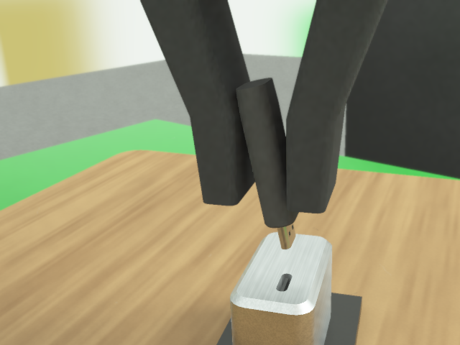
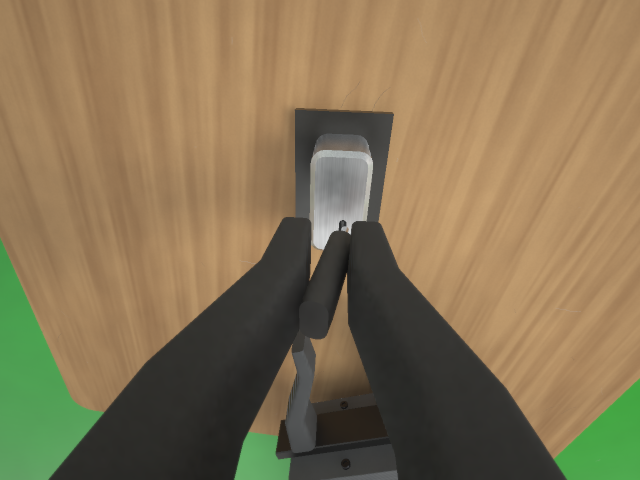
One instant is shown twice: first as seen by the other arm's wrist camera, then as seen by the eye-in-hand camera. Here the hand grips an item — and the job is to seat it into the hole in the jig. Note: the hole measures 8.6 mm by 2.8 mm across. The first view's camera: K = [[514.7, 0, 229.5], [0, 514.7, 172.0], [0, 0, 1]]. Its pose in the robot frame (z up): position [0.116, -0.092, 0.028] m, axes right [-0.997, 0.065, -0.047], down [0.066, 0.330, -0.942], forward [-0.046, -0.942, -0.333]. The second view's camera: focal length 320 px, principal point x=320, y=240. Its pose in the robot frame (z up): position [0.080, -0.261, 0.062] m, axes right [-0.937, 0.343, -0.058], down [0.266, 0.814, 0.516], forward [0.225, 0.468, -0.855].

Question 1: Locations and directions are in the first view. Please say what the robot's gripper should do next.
Swing the item's back end 10.7° to the right and 2.2° toward the viewer, pivoting on its tip. Shift the item 1.3 mm to the left and 2.8 mm toward the viewer. Then guide it straight in.
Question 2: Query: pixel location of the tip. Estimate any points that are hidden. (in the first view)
x=288, y=242
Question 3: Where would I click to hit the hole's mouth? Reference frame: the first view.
x=284, y=282
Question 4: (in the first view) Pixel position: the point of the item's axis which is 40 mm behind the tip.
x=255, y=86
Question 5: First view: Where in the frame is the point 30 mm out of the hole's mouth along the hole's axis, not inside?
x=282, y=170
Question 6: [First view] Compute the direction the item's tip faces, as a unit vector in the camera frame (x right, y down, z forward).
[0.23, 0.94, 0.27]
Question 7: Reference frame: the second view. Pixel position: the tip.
x=344, y=236
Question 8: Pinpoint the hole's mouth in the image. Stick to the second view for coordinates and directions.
x=342, y=230
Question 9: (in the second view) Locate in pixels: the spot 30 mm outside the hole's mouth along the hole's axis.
x=342, y=280
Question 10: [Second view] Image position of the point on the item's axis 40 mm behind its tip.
x=314, y=318
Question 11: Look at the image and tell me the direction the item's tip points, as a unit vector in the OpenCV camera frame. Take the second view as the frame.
[0.25, -0.50, 0.83]
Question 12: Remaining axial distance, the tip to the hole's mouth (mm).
9.7 mm
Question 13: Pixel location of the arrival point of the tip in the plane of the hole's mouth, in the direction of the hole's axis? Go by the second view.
x=344, y=223
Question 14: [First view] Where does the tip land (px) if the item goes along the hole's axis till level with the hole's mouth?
x=289, y=276
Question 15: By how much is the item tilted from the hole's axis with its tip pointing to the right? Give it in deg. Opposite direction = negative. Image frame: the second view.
10.9
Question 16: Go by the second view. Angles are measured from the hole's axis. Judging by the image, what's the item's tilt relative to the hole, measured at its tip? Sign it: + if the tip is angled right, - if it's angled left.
10.9°
